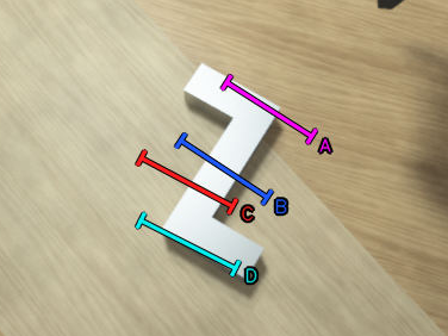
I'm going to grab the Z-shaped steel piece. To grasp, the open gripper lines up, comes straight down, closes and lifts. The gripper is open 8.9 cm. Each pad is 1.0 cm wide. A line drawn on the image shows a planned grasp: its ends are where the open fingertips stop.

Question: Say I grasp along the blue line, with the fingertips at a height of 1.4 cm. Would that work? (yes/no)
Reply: yes
